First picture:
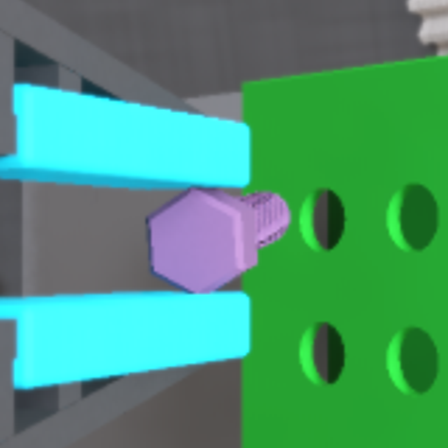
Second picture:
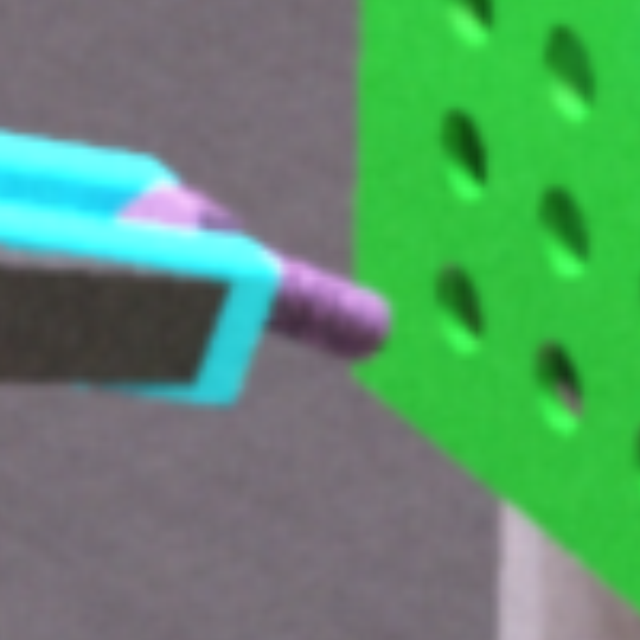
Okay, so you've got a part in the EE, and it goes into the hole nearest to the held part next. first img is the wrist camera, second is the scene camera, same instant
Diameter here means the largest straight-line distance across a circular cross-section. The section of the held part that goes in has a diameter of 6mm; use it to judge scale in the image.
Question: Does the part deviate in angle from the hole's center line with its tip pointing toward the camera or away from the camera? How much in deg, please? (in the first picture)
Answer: 34° away

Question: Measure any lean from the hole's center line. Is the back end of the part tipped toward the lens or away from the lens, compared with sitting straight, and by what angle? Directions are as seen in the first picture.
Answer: Toward the lens, 34°

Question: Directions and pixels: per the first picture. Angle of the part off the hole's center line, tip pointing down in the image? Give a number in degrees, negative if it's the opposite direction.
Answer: -6

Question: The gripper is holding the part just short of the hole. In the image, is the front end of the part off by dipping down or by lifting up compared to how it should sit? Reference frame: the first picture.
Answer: up
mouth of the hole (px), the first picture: (322, 219)
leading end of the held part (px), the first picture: (265, 216)
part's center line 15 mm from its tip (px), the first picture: (228, 230)
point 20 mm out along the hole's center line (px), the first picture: (187, 216)
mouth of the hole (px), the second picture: (458, 306)
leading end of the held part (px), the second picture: (365, 330)
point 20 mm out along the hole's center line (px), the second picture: (249, 360)
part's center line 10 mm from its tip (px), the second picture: (286, 298)
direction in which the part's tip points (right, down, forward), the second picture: [0.59, 0.30, 0.75]
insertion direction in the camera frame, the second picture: [0.83, -0.19, 0.52]
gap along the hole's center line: 9 mm
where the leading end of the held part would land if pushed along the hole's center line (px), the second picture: (457, 306)
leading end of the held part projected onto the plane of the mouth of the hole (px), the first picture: (321, 218)

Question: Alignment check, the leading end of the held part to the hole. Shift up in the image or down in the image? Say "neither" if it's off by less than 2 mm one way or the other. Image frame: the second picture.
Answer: neither
